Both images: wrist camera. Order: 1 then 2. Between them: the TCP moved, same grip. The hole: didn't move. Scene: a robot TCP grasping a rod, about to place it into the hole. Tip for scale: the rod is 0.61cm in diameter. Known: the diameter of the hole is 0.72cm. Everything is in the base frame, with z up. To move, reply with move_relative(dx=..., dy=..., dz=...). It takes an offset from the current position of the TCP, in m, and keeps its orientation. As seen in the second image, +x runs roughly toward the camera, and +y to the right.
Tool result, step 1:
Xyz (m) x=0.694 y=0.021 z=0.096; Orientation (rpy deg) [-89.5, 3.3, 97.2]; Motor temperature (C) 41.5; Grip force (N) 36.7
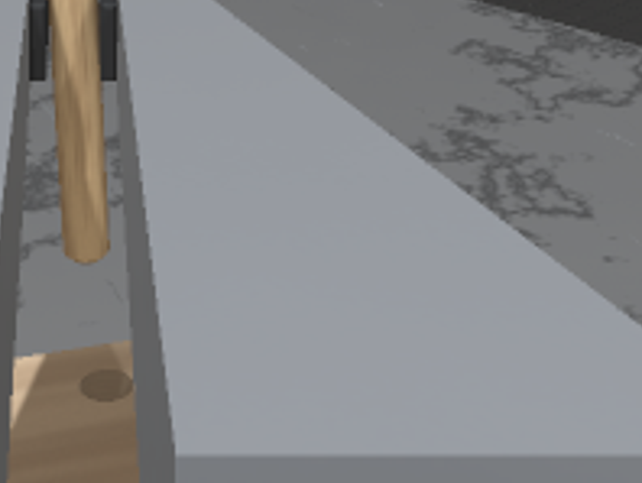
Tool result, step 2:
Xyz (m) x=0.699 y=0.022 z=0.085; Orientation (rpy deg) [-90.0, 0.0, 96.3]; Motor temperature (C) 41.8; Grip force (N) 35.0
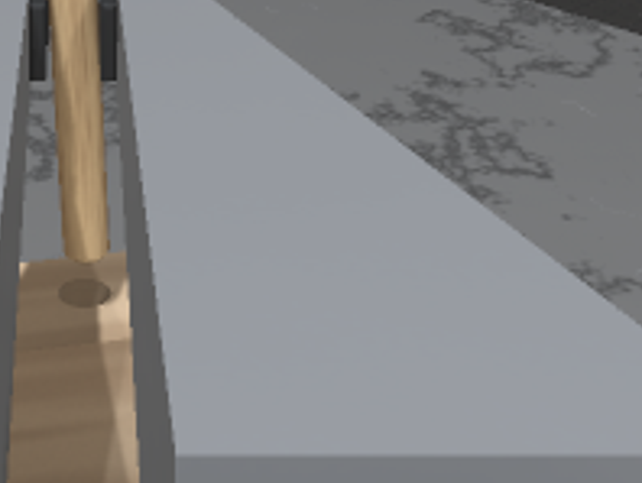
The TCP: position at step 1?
x=0.694 y=0.021 z=0.096
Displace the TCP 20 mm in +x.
move_relative(dx=0.020, dy=0.000, dz=0.000)
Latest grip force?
35.0 N
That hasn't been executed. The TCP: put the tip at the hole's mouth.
move_relative(dx=-0.004, dy=-0.001, dz=-0.008)
